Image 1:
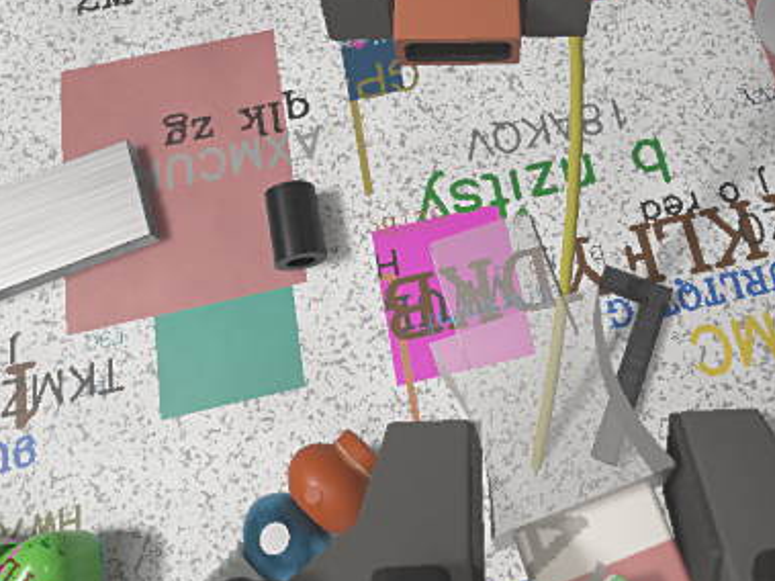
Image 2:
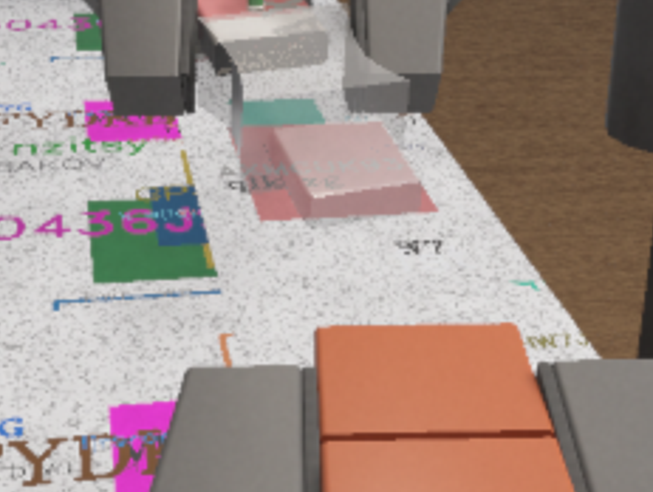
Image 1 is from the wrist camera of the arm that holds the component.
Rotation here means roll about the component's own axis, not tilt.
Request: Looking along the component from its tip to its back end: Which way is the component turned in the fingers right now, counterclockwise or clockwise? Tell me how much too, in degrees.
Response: clockwise, 3°
